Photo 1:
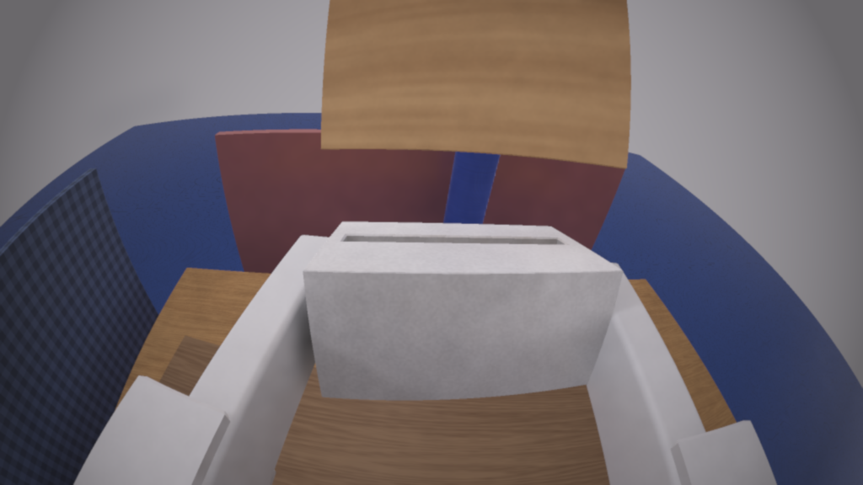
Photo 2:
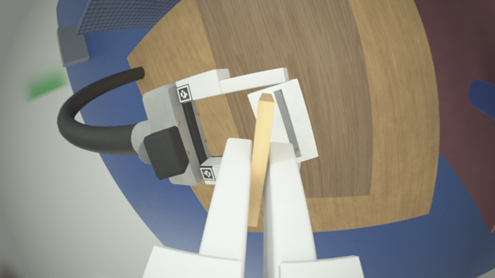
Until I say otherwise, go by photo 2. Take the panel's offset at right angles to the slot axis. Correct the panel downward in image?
No

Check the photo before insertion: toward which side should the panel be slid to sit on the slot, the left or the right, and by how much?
The right, 20.6 mm

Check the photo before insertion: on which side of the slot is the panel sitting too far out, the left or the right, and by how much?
The left, 20.6 mm

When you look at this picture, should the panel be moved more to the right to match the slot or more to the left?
right

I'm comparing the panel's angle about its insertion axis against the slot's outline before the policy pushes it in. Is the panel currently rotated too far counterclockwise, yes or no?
No.
